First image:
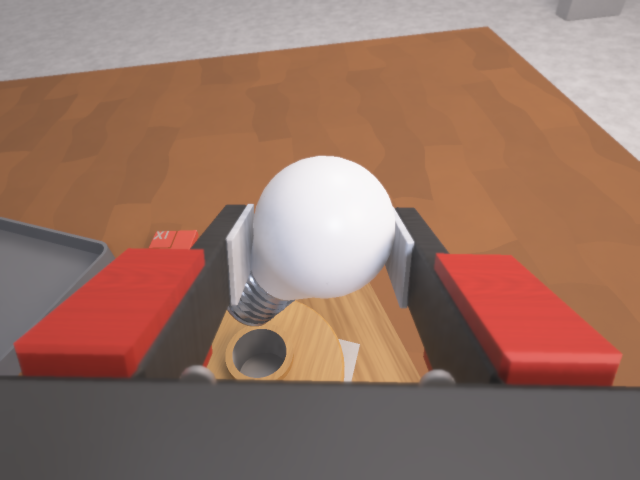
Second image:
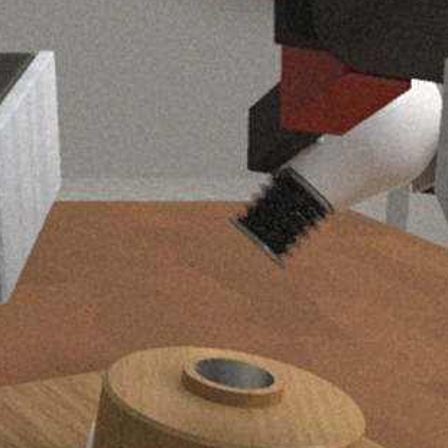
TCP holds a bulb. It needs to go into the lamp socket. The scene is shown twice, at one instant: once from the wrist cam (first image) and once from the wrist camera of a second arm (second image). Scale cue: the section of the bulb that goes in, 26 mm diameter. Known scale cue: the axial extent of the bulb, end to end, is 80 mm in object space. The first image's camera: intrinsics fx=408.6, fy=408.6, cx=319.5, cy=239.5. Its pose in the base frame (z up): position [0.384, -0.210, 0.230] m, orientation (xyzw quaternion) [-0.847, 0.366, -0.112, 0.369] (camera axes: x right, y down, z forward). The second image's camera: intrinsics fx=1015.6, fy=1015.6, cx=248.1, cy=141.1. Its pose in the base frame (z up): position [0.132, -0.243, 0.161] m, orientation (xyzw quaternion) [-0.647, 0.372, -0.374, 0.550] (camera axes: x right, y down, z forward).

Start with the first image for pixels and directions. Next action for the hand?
Swing the bulb's rear end 33° left and 12° farther from the camera, pivoting on its leading end. Move the bulb 0.9 mm closer to the camera. Then guide it straight in.
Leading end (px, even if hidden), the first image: [248, 300]
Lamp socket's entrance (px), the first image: [259, 352]
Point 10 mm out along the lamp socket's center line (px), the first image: [257, 342]
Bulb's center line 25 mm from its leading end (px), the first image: [278, 271]
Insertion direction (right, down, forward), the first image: [-0.01, 0.69, 0.72]
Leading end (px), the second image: [254, 244]
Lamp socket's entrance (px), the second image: [234, 373]
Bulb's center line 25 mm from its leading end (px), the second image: [306, 188]
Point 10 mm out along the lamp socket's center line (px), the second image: [239, 344]
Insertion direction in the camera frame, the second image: [-0.17, 0.98, 0.11]
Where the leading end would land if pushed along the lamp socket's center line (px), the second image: [231, 372]
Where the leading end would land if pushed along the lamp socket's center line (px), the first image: [258, 350]
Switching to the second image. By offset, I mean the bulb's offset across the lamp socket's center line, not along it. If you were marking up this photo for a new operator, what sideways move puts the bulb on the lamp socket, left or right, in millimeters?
Right, 0.9 mm
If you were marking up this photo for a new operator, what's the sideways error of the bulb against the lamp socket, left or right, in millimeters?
Left, 0.9 mm
